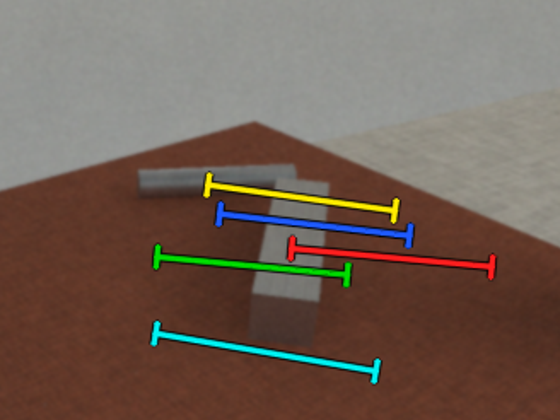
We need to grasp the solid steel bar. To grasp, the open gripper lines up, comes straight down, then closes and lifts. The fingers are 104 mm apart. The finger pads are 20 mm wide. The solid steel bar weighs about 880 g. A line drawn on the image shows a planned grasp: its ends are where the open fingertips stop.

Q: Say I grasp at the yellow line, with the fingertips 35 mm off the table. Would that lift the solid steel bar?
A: No.
